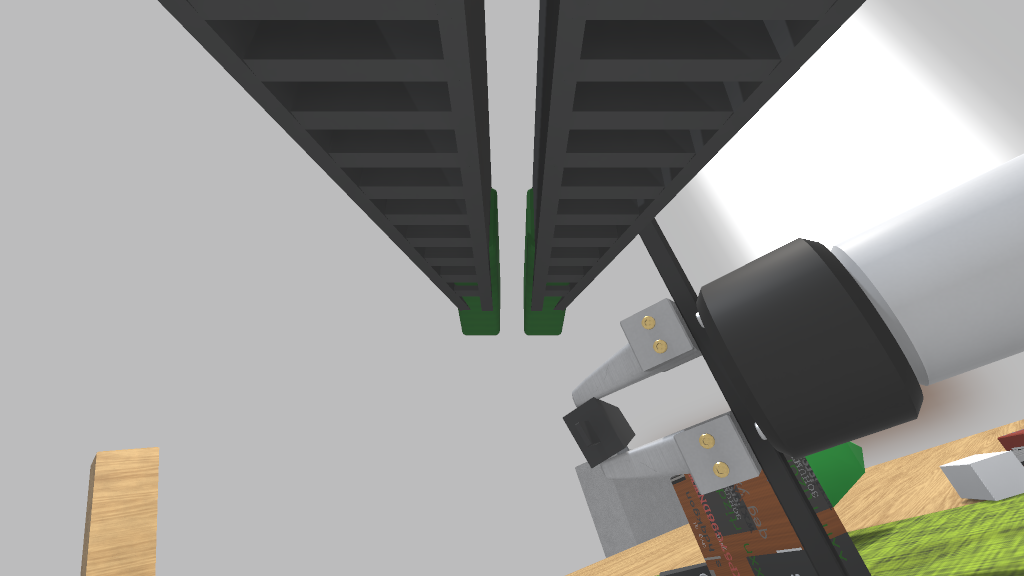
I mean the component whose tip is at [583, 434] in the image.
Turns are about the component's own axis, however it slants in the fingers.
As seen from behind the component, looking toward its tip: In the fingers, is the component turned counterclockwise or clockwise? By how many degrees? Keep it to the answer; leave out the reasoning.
Clockwise, 9°

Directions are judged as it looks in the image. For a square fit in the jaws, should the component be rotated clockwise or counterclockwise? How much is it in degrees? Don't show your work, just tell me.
Clockwise, 9°

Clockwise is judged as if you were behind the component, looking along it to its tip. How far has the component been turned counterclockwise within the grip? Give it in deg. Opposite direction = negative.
-9

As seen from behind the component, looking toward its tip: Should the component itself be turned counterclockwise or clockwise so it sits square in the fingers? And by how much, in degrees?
Counterclockwise, 9°
